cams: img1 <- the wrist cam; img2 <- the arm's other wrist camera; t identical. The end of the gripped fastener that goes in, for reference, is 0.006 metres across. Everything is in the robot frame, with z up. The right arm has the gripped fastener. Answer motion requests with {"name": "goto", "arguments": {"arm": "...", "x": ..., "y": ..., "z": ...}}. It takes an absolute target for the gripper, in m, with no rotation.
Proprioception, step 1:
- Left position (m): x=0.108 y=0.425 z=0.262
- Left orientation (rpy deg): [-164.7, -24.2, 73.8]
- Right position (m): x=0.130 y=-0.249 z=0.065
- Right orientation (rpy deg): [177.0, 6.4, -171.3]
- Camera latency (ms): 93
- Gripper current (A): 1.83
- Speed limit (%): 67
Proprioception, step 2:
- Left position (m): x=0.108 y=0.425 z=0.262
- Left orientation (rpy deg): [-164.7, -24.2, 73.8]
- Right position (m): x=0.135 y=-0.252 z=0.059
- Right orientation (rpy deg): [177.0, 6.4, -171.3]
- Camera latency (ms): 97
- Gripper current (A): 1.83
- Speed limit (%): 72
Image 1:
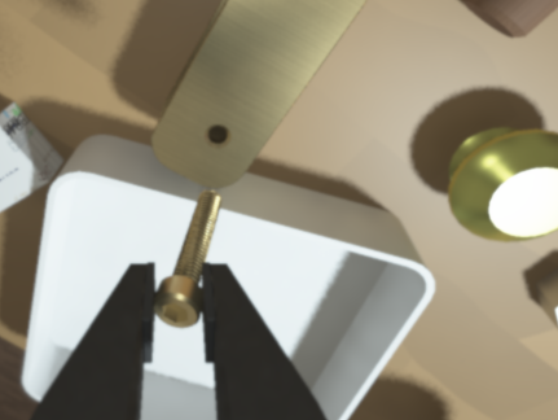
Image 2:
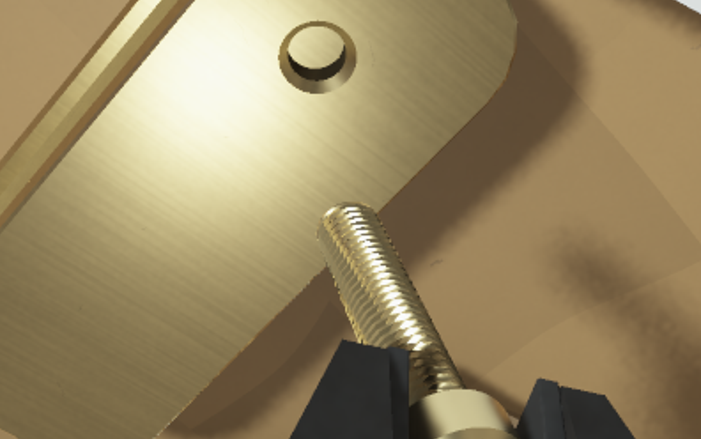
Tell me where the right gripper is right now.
x=0.135 y=-0.252 z=0.059

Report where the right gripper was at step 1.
x=0.130 y=-0.249 z=0.065

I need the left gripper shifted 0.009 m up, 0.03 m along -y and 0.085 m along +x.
{"name": "goto", "arguments": {"arm": "left", "x": 0.193, "y": 0.395, "z": 0.271}}

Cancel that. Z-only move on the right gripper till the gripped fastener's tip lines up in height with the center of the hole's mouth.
{"name": "goto", "arguments": {"arm": "right", "x": 0.135, "y": -0.252, "z": 0.024}}
